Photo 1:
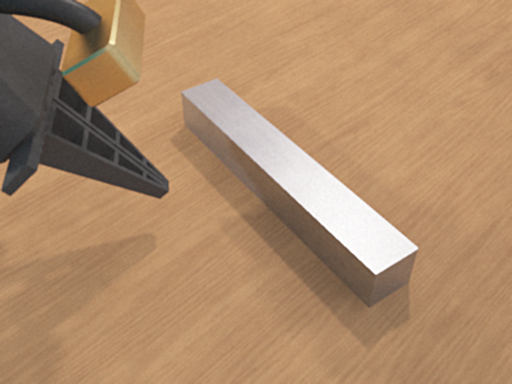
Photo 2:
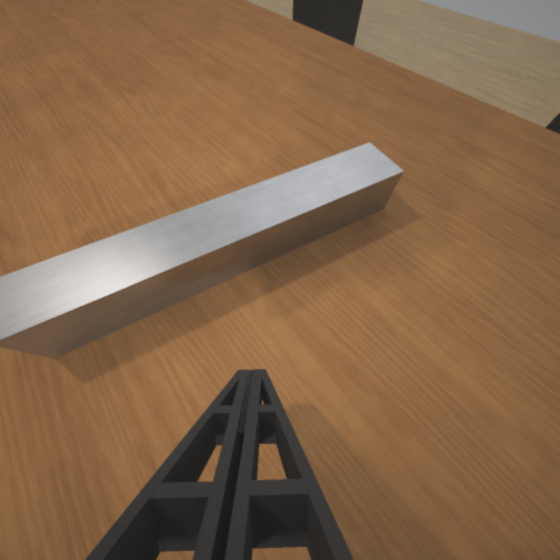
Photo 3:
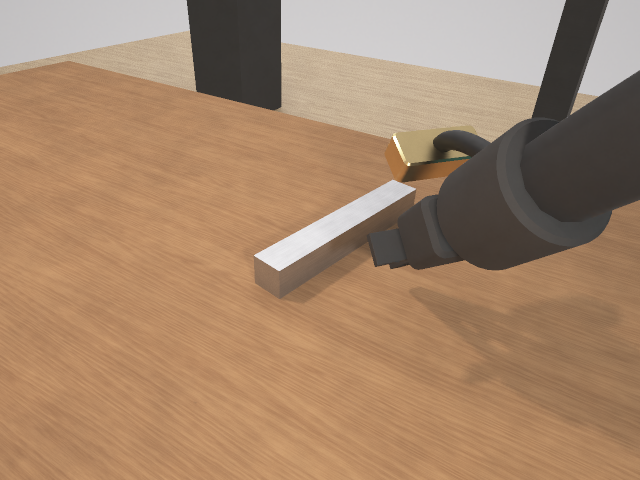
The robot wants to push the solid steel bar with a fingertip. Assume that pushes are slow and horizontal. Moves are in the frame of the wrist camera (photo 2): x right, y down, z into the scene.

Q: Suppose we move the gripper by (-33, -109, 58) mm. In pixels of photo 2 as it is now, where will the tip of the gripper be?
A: (211, 170)

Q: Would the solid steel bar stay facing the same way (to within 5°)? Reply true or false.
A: false

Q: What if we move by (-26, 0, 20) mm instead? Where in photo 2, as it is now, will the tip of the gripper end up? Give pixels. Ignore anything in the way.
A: (202, 361)

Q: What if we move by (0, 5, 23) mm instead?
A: (257, 369)

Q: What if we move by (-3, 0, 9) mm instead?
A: (247, 370)

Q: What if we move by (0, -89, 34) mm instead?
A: (259, 187)

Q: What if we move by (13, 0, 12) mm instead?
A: (284, 368)
